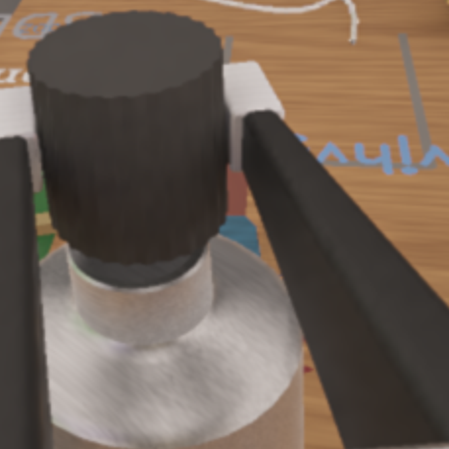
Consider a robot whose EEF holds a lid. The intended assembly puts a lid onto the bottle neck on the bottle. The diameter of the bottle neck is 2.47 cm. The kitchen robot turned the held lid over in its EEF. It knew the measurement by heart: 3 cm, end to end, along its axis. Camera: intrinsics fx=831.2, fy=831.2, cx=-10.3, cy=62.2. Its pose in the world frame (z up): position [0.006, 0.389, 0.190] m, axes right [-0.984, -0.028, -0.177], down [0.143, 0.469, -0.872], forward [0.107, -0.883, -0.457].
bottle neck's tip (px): (135, 240)
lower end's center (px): (136, 206)
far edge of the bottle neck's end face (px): (130, 198)
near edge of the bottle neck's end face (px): (141, 288)
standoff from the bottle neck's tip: 7.3 mm
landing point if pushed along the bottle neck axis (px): (141, 239)
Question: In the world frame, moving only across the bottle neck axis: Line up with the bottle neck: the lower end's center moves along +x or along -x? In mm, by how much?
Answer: 0.9 mm +x
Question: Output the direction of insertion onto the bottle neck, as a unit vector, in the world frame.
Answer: [0.00, 0.00, -1.00]
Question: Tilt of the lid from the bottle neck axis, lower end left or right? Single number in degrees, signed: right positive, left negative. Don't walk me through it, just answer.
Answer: -1.3
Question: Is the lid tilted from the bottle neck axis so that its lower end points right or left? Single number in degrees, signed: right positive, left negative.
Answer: -1.3
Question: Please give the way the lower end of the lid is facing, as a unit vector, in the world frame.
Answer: [0.02, 0.03, -1.00]
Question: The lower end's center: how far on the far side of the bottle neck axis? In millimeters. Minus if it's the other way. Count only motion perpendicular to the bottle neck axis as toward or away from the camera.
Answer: 0.0
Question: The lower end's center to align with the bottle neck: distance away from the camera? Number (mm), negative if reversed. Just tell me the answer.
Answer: 0.0
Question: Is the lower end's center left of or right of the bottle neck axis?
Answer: right
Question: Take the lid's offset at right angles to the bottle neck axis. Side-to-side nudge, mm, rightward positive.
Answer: -0.9 mm
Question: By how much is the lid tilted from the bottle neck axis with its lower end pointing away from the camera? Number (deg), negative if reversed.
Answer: -1.5
